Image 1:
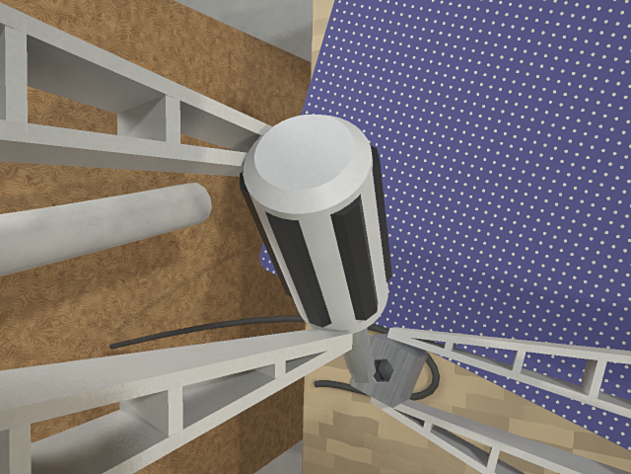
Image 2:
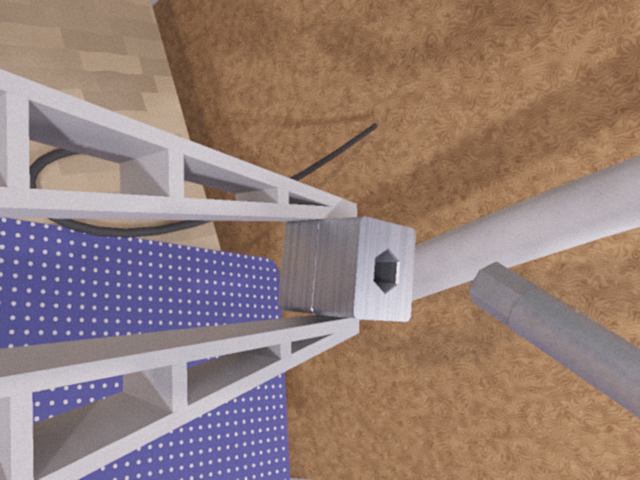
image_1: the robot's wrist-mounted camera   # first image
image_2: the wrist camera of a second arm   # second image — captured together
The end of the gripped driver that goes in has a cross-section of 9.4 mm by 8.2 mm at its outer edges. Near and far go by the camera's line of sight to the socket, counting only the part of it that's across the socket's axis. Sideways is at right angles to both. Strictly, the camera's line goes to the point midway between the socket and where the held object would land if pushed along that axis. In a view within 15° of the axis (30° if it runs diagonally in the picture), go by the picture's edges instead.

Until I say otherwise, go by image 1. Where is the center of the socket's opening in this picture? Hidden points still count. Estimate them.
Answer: (381, 370)

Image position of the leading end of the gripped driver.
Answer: (362, 372)

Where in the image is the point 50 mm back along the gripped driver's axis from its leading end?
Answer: (345, 307)

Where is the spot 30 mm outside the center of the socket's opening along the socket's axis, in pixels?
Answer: (357, 378)

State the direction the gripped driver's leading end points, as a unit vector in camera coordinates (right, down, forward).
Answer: [0.17, 0.56, 0.81]

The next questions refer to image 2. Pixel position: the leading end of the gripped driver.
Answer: (482, 280)

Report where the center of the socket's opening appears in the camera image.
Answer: (386, 271)

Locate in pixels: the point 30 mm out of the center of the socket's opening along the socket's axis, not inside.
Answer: (515, 275)

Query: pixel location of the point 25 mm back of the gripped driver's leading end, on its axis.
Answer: (600, 357)

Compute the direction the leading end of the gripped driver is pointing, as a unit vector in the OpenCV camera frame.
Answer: [-0.60, -0.46, 0.65]

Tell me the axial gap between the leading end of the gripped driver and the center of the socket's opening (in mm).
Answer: 22.9 mm

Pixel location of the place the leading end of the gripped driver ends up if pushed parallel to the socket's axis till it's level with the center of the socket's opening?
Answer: (388, 276)

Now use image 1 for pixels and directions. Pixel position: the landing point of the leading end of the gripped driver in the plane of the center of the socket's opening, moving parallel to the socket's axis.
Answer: (380, 366)

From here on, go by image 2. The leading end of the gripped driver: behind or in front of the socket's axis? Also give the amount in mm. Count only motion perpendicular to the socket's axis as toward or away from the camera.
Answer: Behind, 0.8 mm

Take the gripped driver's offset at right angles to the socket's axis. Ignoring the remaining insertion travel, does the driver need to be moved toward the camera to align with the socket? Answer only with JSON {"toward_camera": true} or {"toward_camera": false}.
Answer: {"toward_camera": true}

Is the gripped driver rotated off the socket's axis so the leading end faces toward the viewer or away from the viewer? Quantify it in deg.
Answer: Away, 1°

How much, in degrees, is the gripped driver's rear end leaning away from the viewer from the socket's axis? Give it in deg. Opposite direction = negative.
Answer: -1

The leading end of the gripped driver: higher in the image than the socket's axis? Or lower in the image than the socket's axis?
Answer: Lower

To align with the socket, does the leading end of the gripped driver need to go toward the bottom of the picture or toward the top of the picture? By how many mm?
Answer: Up, 1.3 mm

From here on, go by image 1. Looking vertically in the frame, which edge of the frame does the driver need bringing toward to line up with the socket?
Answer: The bottom edge

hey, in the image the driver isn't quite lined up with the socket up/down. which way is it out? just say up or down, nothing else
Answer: up
